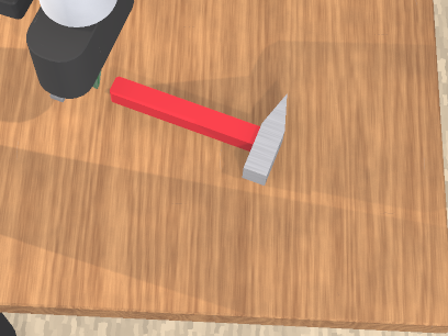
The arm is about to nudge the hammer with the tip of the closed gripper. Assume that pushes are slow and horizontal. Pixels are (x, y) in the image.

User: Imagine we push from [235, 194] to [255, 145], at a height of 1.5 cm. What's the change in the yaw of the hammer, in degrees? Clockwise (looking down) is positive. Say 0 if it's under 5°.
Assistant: 0
